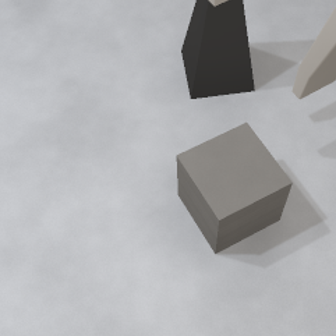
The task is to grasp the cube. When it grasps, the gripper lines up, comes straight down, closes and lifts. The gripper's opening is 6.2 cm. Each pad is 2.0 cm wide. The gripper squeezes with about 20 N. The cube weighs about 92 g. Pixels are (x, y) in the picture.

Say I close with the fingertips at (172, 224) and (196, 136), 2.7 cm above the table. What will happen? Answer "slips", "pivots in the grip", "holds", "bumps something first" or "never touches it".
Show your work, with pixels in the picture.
Way in: clear.
The fingers overlap it by 2.0 cm from their tips.
They meet a corner or a slope.
That's too steep for friction to hold.
Answer: slips
